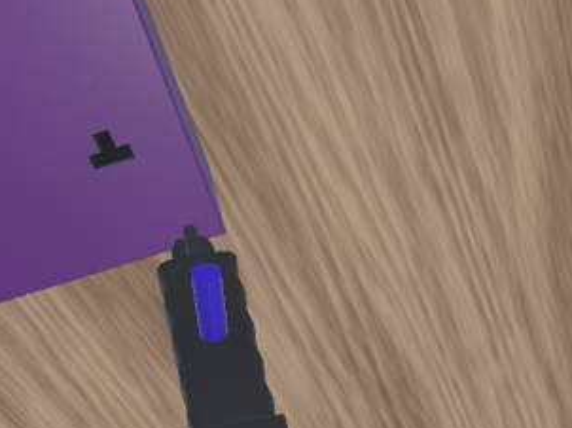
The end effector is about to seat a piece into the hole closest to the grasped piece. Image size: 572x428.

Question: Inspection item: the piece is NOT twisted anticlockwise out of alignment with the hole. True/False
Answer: True
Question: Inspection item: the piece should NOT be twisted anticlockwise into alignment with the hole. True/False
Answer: False
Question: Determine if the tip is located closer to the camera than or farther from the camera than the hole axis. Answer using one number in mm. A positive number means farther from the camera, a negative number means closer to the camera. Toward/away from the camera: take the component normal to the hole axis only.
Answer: -5.9
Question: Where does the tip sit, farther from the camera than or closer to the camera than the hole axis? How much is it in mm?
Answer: Closer, 5.9 mm
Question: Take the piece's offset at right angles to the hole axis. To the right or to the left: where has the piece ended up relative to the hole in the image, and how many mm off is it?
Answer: To the right, 7.2 mm
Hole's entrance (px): [107, 148]
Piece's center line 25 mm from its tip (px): [230, 411]
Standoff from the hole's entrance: 23.4 mm
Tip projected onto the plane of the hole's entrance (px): [158, 100]
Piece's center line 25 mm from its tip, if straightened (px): [230, 411]
